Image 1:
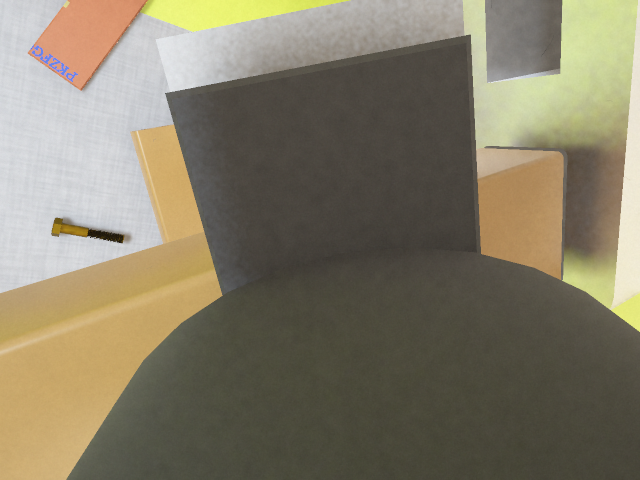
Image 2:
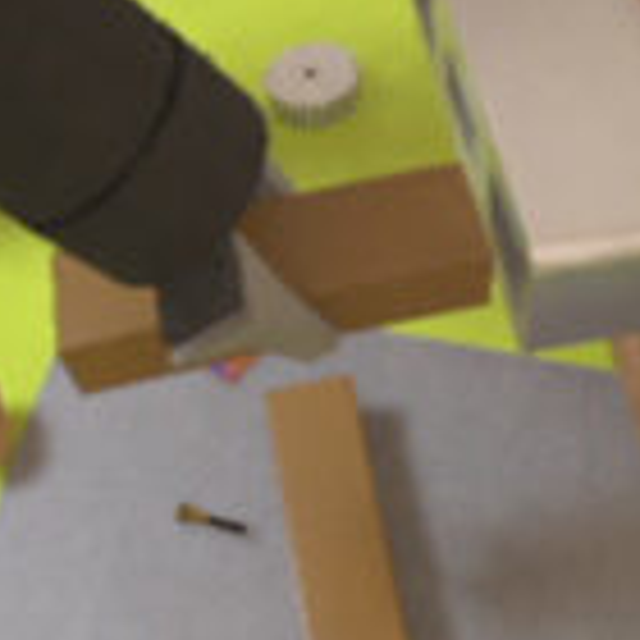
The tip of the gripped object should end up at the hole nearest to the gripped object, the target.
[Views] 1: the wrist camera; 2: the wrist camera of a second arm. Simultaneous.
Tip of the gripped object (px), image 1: (516, 217)
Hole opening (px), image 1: (520, 212)
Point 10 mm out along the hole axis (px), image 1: (497, 221)
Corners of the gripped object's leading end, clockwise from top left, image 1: (476, 147), (563, 151), (560, 292), (481, 265)
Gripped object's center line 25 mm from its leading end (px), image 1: (448, 245)
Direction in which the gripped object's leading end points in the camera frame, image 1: [0.87, -0.30, 0.38]
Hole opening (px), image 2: (505, 243)
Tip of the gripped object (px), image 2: (476, 232)
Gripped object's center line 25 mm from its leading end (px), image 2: (393, 248)
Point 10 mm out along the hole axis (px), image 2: (472, 249)
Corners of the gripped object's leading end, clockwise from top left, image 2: (460, 158), (493, 255), (491, 307), (460, 212)
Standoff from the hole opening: 8.6 mm
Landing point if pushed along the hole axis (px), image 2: (504, 227)
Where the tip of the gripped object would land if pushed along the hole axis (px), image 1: (537, 209)
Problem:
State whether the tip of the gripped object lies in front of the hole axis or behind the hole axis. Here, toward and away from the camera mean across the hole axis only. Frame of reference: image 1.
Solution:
In front
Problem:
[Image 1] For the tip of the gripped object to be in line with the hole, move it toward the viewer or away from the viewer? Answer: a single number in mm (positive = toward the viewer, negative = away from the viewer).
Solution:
-5.7
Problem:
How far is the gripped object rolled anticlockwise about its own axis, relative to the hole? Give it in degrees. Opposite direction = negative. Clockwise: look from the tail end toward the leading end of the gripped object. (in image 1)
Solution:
0
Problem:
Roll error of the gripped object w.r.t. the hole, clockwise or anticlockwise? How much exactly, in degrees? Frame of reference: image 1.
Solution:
0 deg
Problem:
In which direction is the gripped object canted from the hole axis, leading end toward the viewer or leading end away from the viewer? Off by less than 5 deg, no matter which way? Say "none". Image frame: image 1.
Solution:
none
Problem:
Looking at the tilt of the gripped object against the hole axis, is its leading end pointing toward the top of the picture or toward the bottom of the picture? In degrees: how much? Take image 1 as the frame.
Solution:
Up, 1 deg
